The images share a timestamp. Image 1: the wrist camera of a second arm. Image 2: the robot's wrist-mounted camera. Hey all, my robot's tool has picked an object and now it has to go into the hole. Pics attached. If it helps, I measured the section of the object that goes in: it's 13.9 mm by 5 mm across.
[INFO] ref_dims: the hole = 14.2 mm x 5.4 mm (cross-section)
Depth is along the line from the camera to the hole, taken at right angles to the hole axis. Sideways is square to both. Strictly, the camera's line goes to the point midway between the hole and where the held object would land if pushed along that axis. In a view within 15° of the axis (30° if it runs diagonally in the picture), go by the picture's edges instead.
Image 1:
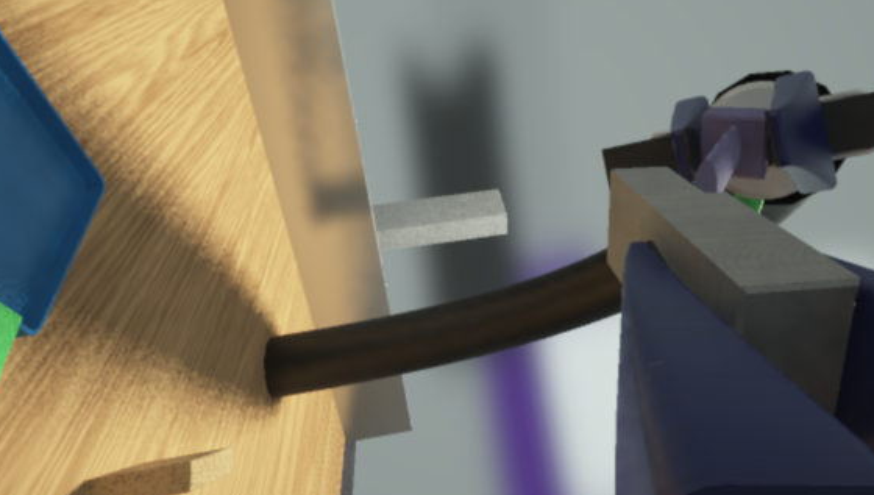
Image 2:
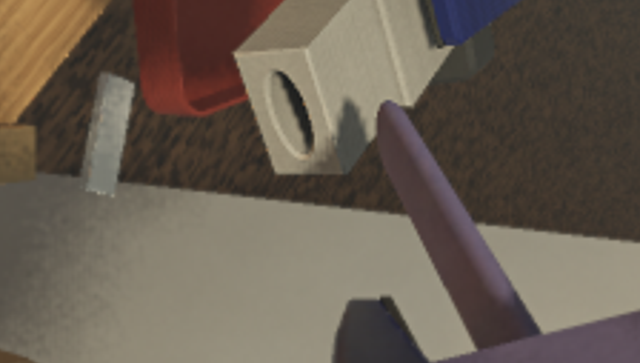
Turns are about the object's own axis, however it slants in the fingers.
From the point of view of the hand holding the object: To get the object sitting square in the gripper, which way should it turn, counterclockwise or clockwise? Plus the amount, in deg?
clockwise, 16 degrees
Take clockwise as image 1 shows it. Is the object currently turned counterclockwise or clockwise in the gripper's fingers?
clockwise
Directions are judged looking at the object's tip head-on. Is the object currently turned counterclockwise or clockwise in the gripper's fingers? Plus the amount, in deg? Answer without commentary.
clockwise, 16 degrees
